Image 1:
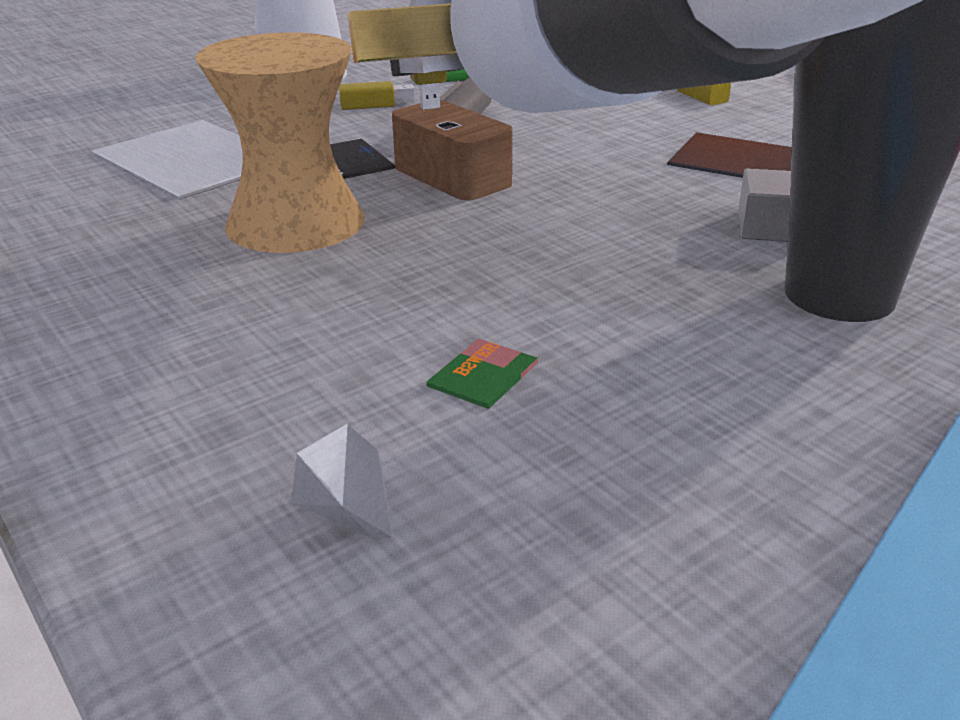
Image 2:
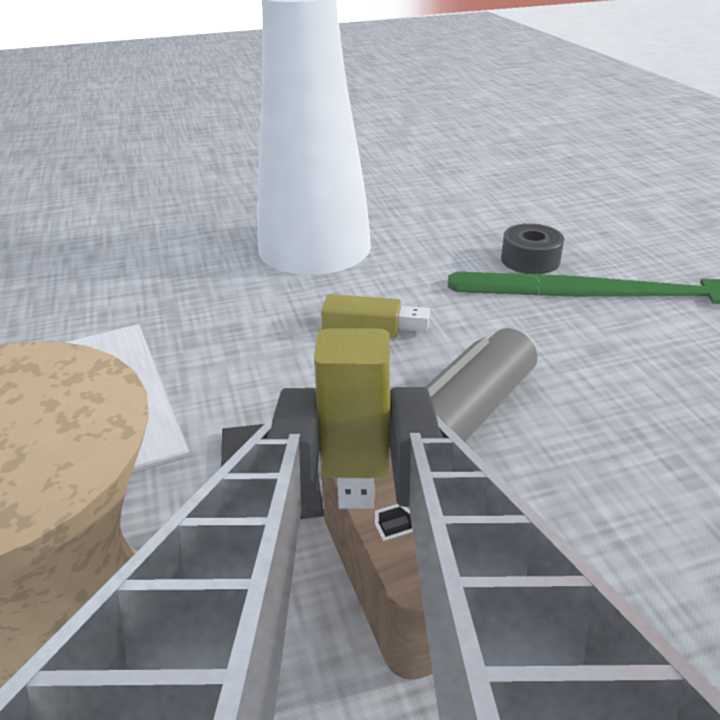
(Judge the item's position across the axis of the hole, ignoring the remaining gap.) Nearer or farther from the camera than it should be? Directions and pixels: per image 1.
nearer

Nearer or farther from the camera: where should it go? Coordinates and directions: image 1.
farther

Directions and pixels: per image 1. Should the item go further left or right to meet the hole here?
right

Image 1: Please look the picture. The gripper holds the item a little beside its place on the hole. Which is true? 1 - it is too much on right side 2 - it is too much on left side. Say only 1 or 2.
2

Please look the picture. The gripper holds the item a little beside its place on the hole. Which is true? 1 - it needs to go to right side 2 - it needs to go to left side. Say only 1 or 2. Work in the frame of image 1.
1
